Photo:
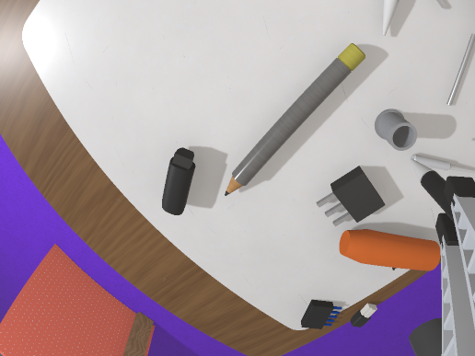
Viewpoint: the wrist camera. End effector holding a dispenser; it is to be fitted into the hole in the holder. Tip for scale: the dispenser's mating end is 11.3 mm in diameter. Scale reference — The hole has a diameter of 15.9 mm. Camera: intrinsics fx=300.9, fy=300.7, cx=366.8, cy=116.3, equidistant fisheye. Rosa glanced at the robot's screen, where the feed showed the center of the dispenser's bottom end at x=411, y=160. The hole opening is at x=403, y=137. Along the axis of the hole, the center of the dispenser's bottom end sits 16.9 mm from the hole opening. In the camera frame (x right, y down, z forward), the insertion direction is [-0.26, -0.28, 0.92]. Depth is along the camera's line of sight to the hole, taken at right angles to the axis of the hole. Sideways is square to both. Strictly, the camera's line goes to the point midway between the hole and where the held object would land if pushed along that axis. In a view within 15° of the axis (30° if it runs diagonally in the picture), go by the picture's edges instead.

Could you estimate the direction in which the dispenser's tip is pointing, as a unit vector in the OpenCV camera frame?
[-0.27, -0.29, 0.92]
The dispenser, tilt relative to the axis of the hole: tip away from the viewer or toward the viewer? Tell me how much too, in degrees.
1° toward
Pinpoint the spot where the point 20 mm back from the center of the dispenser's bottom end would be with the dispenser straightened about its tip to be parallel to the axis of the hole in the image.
x=424, y=173
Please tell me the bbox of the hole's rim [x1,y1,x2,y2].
[392, 125, 414, 147]
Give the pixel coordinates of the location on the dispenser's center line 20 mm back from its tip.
x=424, y=174
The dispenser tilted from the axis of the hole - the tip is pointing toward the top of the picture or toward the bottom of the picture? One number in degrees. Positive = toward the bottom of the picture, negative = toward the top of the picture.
0
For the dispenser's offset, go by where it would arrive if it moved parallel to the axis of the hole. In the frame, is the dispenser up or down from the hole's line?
It's down from the line in the frame.
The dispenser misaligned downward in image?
Yes
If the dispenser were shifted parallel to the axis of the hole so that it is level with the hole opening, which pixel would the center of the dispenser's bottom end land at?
x=401, y=150
